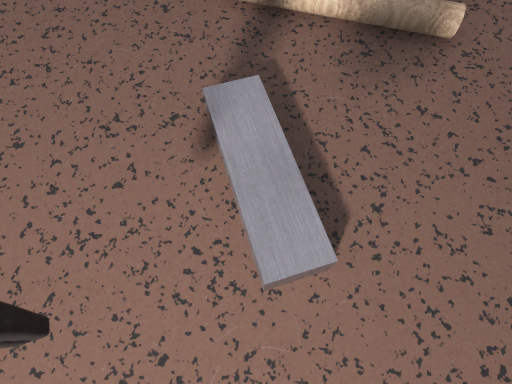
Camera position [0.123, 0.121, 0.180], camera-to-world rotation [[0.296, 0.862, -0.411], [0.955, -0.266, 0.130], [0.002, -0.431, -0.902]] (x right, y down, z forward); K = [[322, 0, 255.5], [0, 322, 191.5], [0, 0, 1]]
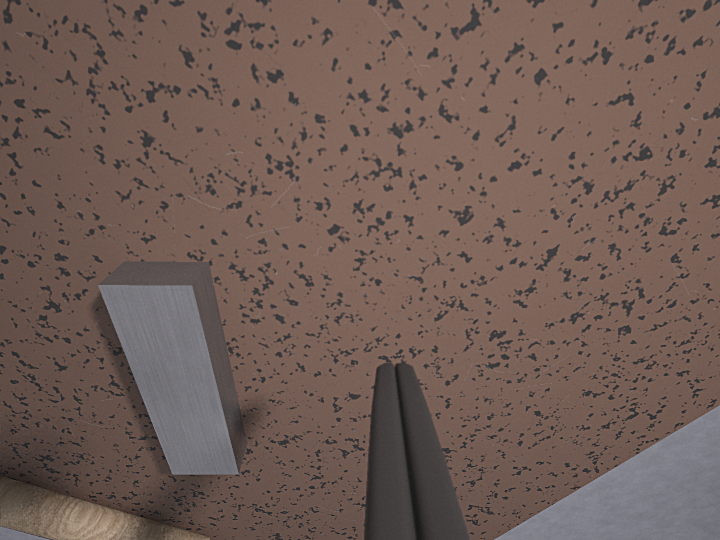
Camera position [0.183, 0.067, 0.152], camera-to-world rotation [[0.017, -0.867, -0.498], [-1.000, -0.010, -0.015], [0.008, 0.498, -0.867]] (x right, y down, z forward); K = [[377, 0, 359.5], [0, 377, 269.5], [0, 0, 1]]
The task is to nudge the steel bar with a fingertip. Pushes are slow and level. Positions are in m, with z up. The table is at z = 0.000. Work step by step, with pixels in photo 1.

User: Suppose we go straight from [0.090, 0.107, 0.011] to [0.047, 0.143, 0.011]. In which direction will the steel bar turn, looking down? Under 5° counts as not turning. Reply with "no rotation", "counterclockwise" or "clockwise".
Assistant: Center of mass: [260, 171]
Path: [209, 284] to [251, 193]
Looking along the push, its line passes 0.001 m right of the center of mass.
The fingertip meets that side 50° from head-on, so it slides along it, and the force ends up right of the center of mass.
That turns it counterclockwise.
Answer: counterclockwise
